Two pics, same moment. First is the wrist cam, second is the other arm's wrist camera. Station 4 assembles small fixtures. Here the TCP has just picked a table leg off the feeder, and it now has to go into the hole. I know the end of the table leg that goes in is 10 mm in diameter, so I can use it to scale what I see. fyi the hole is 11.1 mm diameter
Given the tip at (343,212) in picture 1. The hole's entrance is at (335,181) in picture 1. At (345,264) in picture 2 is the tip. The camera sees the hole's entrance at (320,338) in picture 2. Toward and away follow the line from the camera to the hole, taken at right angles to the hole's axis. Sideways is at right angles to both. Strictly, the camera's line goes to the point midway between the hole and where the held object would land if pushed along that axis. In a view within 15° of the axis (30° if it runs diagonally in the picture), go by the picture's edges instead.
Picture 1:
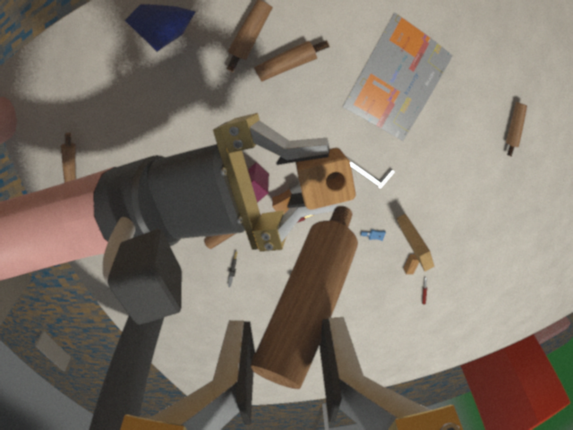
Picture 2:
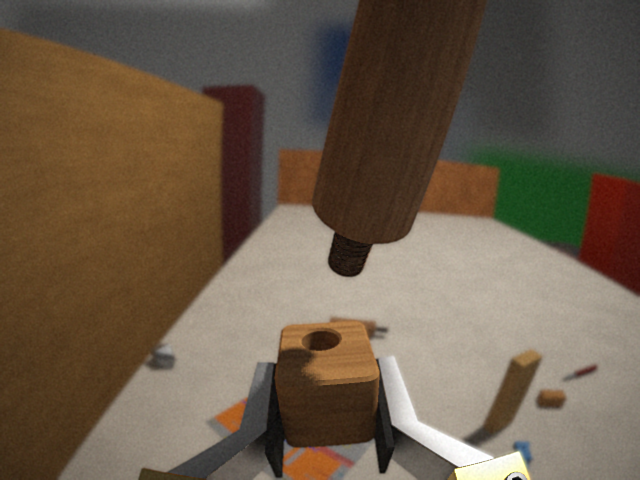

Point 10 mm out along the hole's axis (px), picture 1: (339,188)
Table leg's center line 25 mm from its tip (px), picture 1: (328,250)
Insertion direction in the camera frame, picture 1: [-0.02, -0.45, 0.89]
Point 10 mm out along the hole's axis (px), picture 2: (318,308)
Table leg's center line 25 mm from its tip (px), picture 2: (371,182)
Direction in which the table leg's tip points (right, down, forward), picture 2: [-0.16, 0.72, 0.67]
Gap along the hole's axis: 23.2 mm
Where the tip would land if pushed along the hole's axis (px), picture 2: (346,340)
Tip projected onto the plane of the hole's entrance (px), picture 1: (335,194)
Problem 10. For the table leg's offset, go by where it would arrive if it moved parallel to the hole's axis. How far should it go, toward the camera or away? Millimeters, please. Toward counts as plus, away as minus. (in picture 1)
+6.9 mm
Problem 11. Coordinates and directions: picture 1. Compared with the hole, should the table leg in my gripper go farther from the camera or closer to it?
It should go closer to the camera.
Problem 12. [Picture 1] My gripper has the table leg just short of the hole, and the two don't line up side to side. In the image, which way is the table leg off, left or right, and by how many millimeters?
Left, 3.5 mm
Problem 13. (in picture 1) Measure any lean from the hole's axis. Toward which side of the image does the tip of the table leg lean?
Right
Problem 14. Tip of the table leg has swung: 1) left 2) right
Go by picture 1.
2
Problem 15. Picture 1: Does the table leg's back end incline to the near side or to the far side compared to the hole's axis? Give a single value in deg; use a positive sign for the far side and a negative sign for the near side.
5
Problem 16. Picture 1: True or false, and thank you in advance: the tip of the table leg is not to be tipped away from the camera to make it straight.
False
